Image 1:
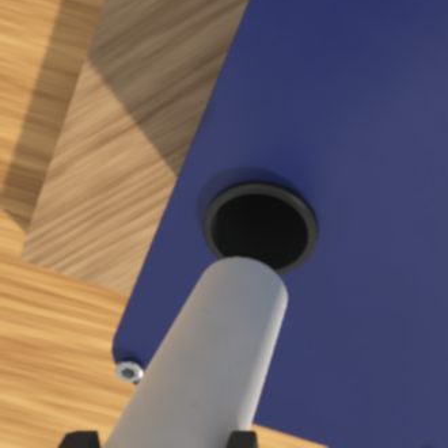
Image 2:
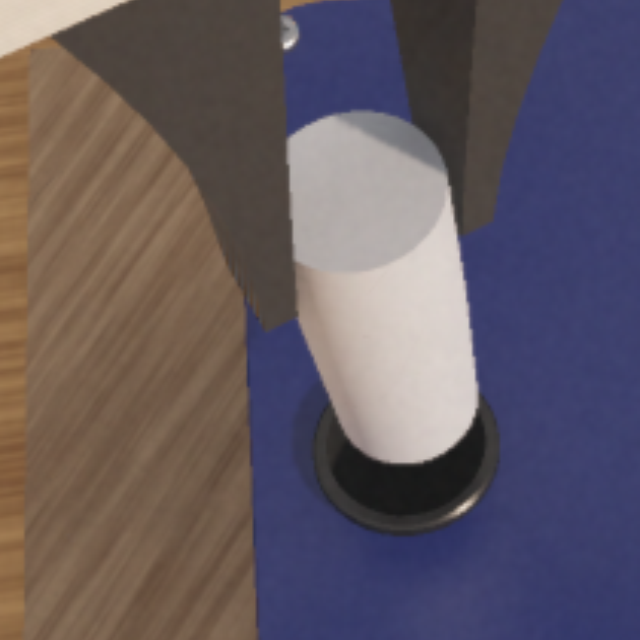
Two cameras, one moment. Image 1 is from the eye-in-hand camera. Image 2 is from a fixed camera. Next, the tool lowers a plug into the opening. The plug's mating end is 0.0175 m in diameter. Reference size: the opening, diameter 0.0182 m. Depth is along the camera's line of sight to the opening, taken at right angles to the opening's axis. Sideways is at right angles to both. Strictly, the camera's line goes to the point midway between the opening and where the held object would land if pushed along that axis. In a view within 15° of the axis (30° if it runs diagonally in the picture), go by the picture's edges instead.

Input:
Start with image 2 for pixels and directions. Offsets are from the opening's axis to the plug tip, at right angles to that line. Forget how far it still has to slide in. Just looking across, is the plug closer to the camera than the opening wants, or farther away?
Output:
closer
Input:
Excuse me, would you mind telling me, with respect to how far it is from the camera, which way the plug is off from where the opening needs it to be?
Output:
Too near the camera
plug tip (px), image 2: (407, 400)
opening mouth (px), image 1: (259, 233)
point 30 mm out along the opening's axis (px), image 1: (215, 362)
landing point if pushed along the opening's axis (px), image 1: (260, 241)
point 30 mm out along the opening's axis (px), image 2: (390, 312)
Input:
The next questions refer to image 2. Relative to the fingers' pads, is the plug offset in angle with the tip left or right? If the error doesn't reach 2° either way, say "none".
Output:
right
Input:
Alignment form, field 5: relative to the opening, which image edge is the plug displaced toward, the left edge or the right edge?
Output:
Right edge
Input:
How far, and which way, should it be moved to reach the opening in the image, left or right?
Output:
0.7 mm left
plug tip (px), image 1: (243, 293)
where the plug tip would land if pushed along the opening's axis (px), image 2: (414, 455)
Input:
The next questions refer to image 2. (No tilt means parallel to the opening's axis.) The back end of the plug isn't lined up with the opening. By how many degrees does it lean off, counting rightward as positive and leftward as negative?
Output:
-4°
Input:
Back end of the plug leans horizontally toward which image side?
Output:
Left
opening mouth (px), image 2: (406, 443)
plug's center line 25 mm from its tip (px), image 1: (190, 414)
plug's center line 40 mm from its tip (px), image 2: (358, 212)
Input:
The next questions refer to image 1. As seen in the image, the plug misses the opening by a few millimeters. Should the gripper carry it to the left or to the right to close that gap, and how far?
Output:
To the left, 0.7 mm
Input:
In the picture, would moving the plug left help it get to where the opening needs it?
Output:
Yes
